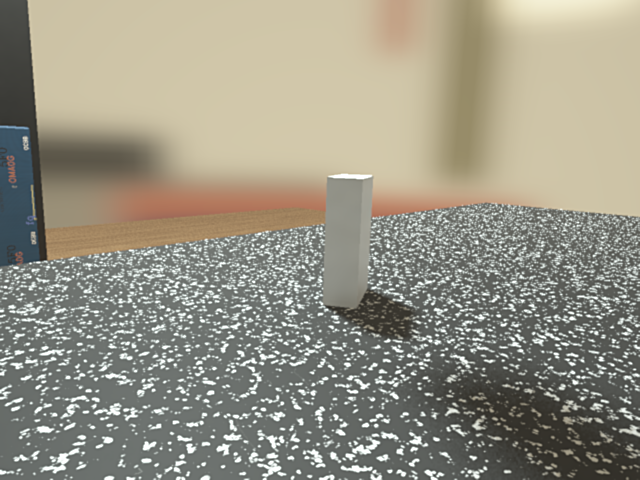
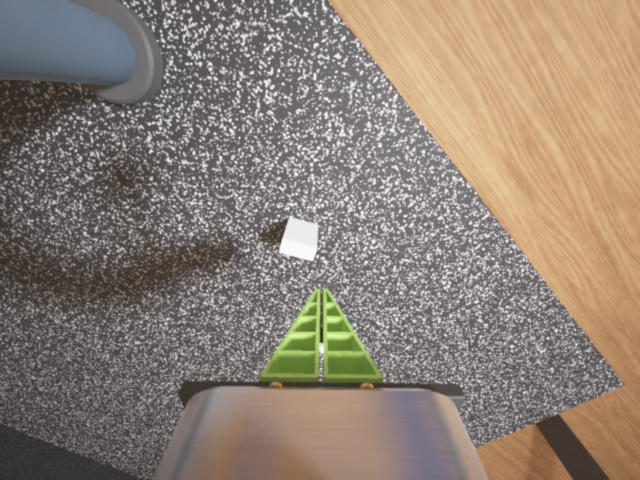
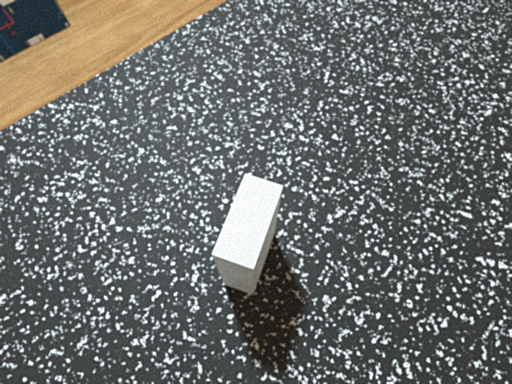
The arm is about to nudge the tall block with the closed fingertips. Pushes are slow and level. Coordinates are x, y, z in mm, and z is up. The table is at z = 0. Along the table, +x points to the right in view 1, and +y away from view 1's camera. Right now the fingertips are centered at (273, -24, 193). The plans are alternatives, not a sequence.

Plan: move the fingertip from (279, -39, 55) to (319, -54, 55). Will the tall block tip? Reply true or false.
true

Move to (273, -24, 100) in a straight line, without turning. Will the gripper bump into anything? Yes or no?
No
